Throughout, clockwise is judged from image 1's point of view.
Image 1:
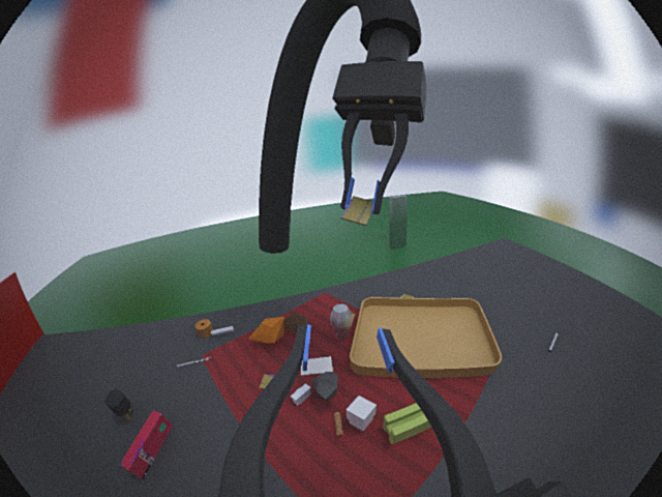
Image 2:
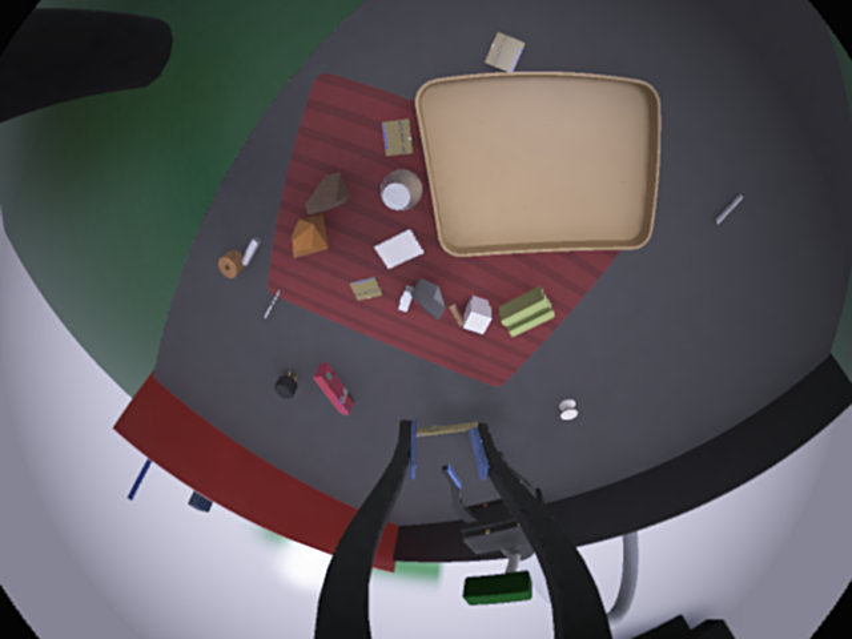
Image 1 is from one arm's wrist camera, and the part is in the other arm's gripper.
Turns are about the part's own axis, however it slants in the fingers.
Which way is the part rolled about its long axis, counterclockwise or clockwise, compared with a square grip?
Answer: clockwise

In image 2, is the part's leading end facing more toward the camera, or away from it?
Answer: away
